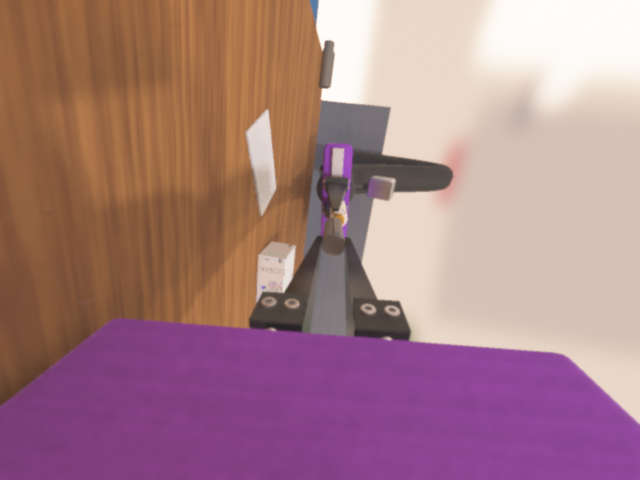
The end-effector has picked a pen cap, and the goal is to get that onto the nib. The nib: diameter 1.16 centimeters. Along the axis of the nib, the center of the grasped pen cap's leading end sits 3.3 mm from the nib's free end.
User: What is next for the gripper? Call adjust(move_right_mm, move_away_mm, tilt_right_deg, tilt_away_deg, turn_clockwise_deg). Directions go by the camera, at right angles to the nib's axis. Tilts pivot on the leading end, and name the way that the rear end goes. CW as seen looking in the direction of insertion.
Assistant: adjust(5.1, -1.0, -1, 3, 0)
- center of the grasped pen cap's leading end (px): (332, 225)
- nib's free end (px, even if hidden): (338, 223)
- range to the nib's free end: 23.0 cm
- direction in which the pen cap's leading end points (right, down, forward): [0.04, -0.29, 0.96]
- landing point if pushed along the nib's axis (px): (332, 224)
